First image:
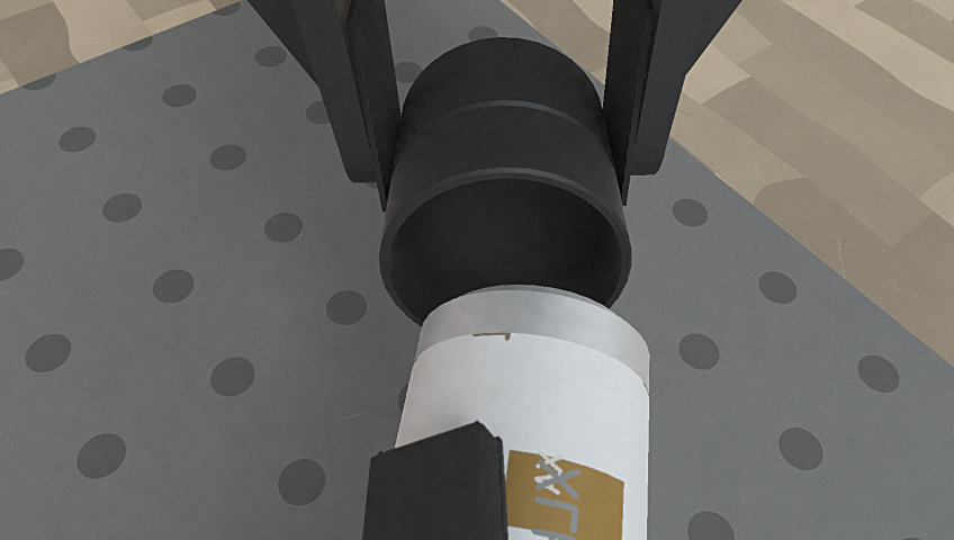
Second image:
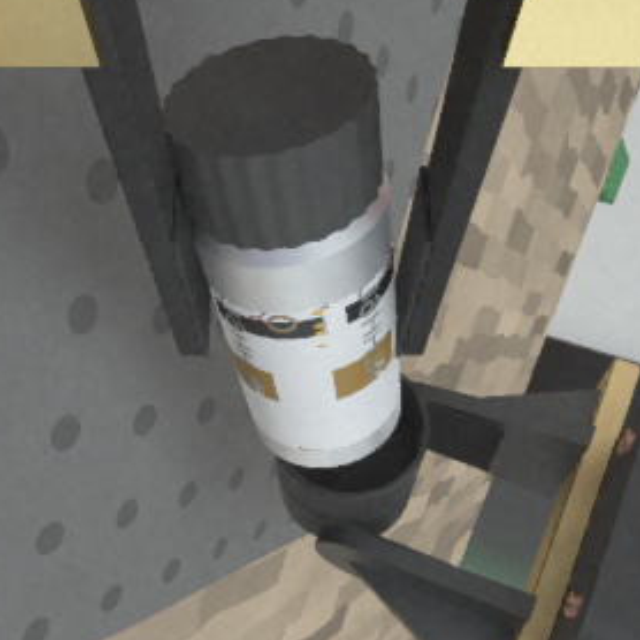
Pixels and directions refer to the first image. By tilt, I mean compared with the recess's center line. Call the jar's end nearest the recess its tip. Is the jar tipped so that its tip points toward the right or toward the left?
Its tip points toward the right.
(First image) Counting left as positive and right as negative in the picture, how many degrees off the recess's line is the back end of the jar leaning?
9°
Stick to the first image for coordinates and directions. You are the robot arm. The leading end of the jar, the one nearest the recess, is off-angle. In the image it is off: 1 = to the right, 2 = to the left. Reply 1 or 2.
1
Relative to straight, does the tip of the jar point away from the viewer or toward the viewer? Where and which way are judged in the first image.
toward
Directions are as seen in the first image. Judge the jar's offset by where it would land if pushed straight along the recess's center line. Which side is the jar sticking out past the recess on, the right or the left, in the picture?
right
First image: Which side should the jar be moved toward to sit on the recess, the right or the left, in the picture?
left
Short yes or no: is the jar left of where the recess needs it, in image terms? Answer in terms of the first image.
No
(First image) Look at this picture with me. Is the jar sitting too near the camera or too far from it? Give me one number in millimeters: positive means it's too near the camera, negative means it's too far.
-3 mm
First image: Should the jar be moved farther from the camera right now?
No
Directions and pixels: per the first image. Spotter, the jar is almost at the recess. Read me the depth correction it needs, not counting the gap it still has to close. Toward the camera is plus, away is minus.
+3 mm
